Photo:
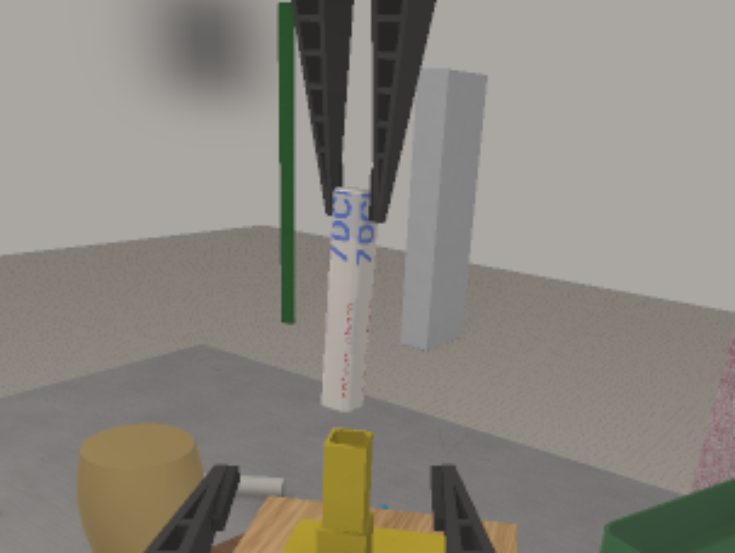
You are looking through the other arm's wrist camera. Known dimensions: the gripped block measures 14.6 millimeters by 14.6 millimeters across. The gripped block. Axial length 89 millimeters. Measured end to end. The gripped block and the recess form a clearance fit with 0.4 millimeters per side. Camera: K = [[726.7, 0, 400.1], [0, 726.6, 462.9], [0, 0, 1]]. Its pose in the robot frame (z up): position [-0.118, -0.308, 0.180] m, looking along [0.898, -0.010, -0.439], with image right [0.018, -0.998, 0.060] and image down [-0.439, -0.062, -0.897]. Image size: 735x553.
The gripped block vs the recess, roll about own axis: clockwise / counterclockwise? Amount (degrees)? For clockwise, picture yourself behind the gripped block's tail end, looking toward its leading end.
Unclear from this view: probably between 44° clockwise and 10° clockwise. I'd look again from closer, or from another side.
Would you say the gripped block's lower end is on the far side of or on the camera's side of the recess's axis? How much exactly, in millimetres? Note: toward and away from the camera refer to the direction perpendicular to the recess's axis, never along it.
Can't tell exactly from this view: somewhere between 8.0 mm to the camera's side and 4.0 mm to the far side. I'd look again from closer, or from another side.
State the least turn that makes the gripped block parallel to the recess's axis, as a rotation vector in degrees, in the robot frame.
[-2, -2, 0]
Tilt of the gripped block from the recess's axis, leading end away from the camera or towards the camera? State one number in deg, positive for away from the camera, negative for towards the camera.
-2
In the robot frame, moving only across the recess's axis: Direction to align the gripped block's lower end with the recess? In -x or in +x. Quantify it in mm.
Unclear from this view: probably between 4.0 mm -x and 7.0 mm +x. A closer look or another angle would help.
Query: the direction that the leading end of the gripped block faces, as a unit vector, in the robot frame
[-0.04, 0.04, -1.00]
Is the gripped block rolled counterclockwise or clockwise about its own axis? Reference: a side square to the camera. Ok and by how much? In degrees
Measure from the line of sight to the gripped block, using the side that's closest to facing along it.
Can't tell exactly from this view: probably between 46° clockwise and 12° clockwise. I'd look again from closer, or from another side.
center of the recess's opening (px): (349, 437)
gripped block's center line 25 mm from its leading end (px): (346, 350)
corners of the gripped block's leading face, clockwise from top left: (321, 406), (338, 399), (362, 406), (346, 413)
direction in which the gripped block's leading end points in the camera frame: [-0.10, 0.91, 0.40]
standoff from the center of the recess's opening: 16.0 mm
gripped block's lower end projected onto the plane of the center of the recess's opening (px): (341, 439)
